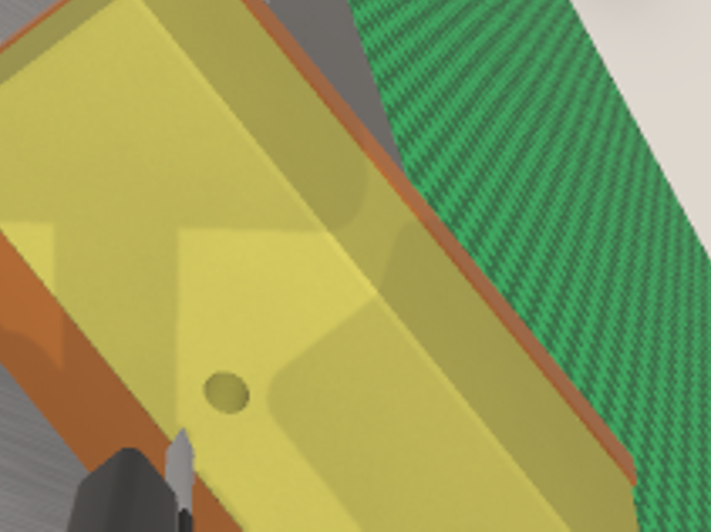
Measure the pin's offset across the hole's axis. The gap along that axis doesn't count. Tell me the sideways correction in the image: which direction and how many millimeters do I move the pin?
Right, 4.1 mm

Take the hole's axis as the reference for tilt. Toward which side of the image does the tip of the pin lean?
Left

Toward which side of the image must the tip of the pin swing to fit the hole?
Right

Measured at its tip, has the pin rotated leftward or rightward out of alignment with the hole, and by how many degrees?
Leftward, 7°

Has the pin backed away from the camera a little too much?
Yes

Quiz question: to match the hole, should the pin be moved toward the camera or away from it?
Toward it

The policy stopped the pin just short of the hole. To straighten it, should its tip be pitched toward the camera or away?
Its tip should be pitched toward the camera.

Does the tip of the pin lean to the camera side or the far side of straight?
It leans to the far side, by 10°.

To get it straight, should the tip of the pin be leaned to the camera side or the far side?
Lean it 10° to the camera side.
